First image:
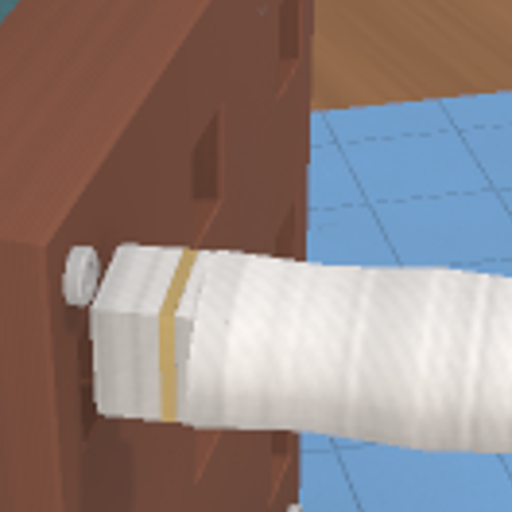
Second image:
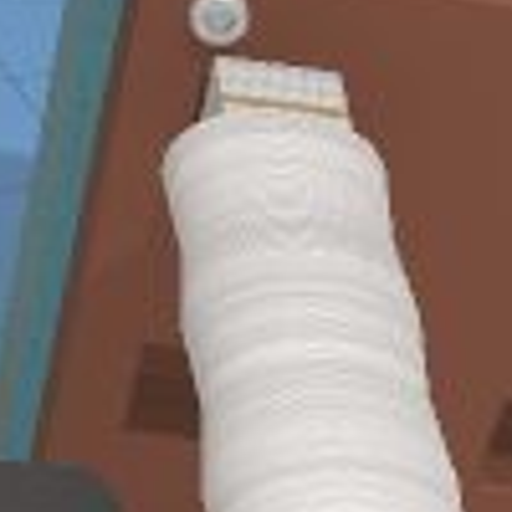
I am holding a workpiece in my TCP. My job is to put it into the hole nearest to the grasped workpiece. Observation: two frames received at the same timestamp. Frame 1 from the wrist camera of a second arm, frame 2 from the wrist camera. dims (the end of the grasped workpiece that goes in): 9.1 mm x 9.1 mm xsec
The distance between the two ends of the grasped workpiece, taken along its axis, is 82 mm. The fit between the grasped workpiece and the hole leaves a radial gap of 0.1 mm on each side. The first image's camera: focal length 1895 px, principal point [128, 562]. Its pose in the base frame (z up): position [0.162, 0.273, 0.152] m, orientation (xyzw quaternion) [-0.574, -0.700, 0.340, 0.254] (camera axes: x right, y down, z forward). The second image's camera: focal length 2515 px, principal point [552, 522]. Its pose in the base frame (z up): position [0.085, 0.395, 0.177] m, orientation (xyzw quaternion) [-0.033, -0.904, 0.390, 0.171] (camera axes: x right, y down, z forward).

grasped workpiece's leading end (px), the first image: [107, 328]
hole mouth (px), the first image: [101, 362]
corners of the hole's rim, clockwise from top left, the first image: [118, 276], [122, 379], [85, 447], [78, 343]
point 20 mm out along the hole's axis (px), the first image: [361, 401]
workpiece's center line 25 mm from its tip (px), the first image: [445, 359]
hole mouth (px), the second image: [256, 144]
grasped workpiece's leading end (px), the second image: [264, 113]
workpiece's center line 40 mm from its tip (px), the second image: [331, 487]
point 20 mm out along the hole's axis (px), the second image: [261, 314]
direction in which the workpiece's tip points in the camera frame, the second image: [-0.18, -0.69, 0.70]
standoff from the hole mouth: 0.6 mm
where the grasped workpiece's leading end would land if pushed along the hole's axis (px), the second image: [263, 109]
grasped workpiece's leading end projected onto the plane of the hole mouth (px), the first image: [99, 327]

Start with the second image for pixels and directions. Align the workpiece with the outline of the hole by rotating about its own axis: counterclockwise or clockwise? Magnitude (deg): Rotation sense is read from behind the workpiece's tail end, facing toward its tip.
0 degrees

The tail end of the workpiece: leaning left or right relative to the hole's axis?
right

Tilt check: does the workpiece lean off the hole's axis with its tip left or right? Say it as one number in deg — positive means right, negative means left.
-5

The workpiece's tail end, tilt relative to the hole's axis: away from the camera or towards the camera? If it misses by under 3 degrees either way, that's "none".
none

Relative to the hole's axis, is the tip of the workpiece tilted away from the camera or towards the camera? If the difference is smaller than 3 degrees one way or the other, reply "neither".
neither

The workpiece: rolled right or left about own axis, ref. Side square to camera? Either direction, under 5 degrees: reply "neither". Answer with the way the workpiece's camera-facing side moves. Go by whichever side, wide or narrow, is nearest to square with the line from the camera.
right

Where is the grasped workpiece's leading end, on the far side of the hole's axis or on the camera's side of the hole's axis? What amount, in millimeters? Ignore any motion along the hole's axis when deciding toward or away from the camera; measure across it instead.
camera's side, 3.1 mm

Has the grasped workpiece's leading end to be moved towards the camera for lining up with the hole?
no
